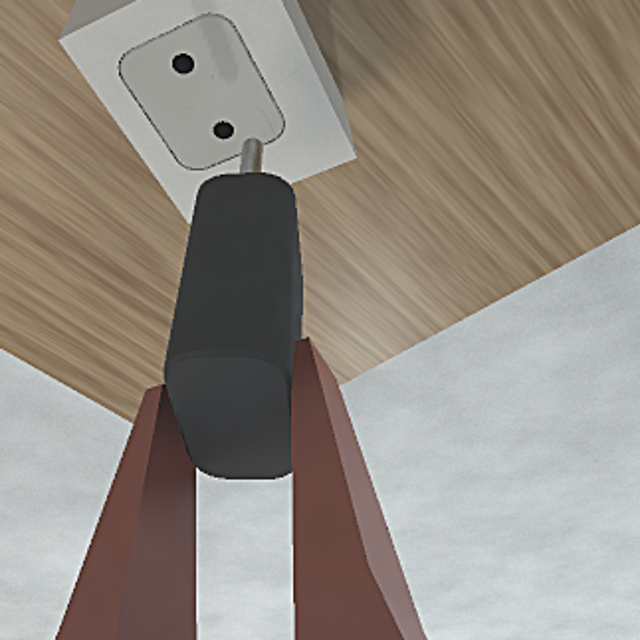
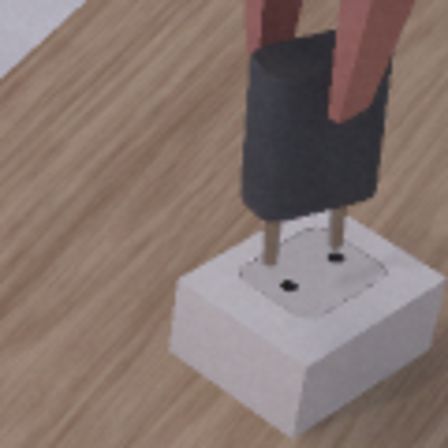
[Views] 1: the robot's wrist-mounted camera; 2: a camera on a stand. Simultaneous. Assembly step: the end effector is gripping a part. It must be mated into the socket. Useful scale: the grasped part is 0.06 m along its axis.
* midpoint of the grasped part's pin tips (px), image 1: (257, 181)
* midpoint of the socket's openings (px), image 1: (204, 98)
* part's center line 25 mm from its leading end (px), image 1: (250, 263)
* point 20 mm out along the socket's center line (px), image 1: (200, 147)
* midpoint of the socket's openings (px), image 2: (312, 272)
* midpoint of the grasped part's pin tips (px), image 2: (302, 254)
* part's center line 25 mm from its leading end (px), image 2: (310, 173)
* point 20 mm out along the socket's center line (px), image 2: (323, 213)
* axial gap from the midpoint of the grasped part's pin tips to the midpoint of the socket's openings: 17.3 mm
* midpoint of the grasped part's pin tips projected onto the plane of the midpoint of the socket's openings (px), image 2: (293, 305)
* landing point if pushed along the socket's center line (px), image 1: (256, 137)
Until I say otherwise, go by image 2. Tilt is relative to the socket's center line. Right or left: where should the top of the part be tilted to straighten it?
right
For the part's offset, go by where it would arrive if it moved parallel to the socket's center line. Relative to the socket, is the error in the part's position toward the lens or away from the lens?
Toward the lens
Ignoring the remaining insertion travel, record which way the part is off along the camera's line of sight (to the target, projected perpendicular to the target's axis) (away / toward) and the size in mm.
Toward, 15.5 mm
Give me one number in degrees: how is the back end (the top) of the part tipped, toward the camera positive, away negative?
-3°
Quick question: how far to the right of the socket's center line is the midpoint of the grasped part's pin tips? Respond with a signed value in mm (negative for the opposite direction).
-3.5
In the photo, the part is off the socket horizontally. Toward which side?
The left side
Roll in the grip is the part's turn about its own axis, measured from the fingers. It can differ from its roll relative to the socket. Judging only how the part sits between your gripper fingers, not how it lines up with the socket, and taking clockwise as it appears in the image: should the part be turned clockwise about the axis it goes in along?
No
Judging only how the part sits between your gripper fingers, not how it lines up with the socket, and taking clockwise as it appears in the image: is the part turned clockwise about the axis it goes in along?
Yes
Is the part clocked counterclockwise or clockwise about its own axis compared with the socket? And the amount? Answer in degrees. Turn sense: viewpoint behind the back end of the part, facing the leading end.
20° clockwise
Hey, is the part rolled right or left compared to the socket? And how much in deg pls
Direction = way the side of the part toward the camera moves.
20° left
